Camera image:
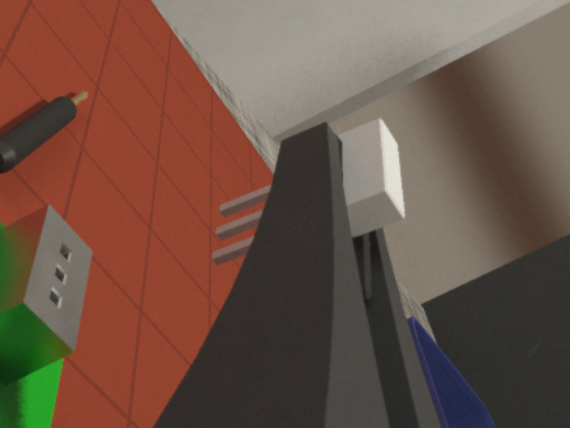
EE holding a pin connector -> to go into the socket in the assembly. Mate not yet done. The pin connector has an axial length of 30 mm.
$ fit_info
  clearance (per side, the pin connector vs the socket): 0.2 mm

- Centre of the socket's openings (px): [61, 274]
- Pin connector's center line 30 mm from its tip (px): [391, 166]
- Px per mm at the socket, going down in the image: 6.4
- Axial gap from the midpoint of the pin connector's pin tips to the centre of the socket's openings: 24.5 mm
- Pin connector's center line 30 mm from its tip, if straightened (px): [388, 149]
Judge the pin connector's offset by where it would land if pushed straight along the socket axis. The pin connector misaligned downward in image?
Yes
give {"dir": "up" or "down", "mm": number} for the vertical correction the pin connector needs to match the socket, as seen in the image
{"dir": "up", "mm": 5.5}
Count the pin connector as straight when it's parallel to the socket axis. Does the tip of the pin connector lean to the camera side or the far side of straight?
It leans to the far side, by 8°.
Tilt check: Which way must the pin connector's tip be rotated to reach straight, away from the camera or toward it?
The tip must be rotated 8° toward the camera.
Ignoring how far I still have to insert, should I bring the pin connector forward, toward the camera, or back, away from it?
I should bring it forward.
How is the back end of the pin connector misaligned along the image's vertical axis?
Tilted down
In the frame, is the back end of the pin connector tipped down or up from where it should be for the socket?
down
